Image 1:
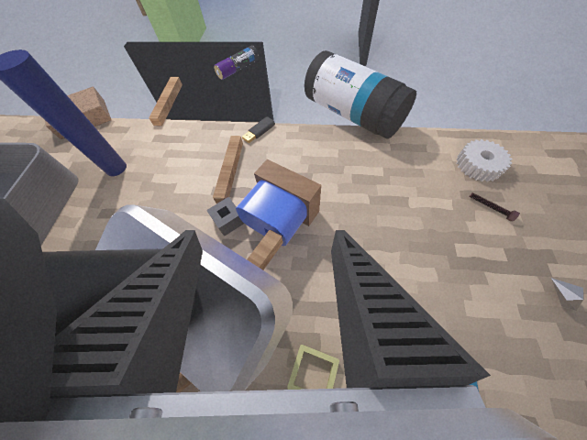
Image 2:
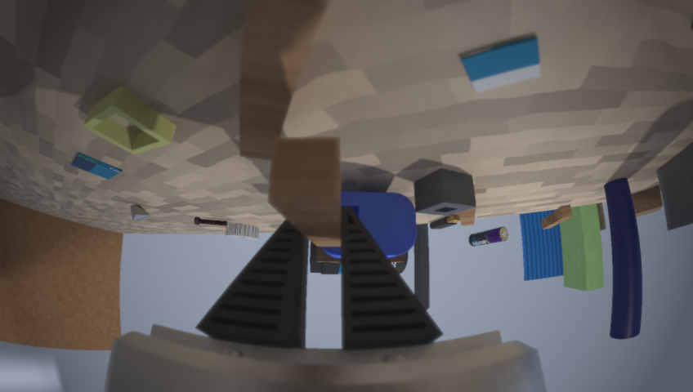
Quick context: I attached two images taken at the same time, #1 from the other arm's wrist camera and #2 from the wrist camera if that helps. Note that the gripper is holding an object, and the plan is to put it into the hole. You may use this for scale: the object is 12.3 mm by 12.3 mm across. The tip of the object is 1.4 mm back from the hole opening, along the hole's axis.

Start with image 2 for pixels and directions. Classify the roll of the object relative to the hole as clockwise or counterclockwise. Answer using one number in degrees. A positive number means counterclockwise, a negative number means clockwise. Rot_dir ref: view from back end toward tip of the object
1
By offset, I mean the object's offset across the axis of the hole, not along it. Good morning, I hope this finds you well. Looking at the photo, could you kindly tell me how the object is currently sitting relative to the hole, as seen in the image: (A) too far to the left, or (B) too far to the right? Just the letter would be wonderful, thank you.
A
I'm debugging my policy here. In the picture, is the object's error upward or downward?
Downward
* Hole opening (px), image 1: [270, 234]
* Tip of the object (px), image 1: [277, 235]
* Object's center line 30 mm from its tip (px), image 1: [255, 264]
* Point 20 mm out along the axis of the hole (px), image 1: [257, 252]
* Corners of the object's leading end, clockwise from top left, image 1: [271, 229], [281, 235], [282, 241], [272, 235]
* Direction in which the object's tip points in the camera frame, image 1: [0.54, -0.74, 0.39]
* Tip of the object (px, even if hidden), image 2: [329, 234]
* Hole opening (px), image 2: [347, 217]
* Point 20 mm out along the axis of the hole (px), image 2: [348, 208]
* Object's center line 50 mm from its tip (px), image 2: [322, 215]
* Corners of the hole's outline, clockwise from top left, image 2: [335, 205], [359, 205], [359, 229], [334, 229]
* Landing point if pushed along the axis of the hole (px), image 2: [329, 235]
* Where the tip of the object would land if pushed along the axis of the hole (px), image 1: [277, 234]
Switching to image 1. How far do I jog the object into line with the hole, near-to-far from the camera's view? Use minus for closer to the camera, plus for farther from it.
+12.3 mm
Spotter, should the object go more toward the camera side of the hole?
No
